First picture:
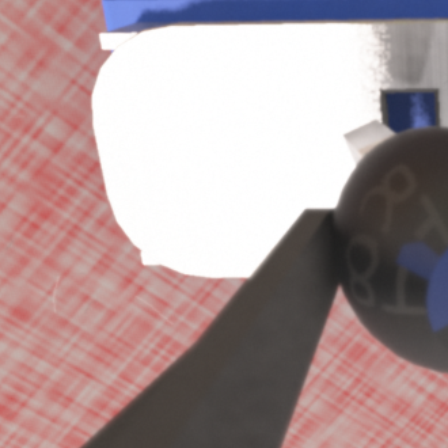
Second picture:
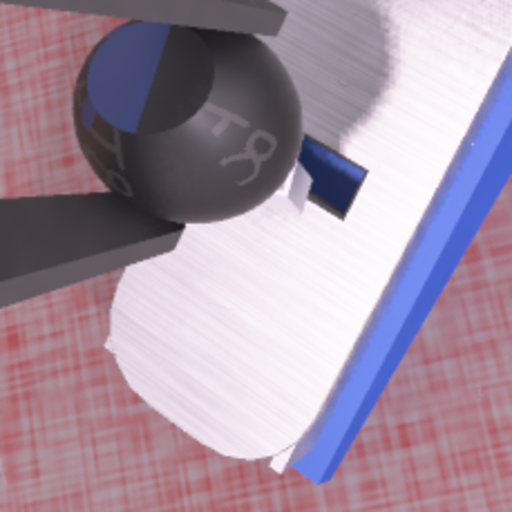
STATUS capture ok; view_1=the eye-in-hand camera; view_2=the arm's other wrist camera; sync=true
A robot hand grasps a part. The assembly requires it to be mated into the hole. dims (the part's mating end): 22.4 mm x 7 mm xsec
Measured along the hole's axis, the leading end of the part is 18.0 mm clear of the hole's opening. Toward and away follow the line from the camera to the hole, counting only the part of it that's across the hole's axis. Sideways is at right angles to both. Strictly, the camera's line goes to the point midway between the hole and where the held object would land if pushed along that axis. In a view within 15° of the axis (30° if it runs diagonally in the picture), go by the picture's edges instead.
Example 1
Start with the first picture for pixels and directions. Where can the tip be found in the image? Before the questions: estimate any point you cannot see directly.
[380, 178]
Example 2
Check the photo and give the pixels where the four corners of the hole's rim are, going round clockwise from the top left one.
[384, 93], [434, 93], [439, 211], [391, 212]
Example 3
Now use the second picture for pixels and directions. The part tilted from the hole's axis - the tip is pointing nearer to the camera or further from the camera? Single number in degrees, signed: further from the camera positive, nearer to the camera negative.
12
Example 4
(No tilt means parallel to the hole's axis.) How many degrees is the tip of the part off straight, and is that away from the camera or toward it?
12°, away from the camera
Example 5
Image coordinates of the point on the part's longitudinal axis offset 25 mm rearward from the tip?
[217, 147]
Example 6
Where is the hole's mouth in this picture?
[302, 163]
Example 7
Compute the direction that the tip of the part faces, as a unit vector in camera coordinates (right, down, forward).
[0.19, 0.33, 0.92]
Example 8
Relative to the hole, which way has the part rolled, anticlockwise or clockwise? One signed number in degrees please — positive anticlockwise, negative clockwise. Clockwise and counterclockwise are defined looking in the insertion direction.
18
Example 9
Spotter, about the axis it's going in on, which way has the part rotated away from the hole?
Counterclockwise
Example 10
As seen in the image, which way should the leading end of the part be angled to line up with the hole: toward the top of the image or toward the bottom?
top
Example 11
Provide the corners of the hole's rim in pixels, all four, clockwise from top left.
[263, 113], [363, 172], [341, 215], [243, 155]
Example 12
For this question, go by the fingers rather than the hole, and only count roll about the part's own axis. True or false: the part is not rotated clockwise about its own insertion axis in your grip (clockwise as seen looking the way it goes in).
True
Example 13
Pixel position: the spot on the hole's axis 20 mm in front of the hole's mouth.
[261, 168]
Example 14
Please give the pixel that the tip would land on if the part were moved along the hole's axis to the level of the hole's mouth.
[291, 181]
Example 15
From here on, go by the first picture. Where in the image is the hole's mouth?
[412, 154]
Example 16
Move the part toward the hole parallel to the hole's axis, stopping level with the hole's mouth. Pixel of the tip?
[391, 152]
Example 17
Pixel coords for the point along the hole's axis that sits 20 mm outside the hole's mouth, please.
[402, 183]
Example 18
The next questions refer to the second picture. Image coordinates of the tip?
[254, 186]
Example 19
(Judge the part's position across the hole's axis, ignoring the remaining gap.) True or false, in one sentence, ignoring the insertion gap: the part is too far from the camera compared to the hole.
True, it is too far from the camera.
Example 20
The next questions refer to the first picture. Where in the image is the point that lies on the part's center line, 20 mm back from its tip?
[409, 209]
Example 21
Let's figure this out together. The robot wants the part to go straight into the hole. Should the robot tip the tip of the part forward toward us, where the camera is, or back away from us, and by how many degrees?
Forward toward us, 10 degrees.
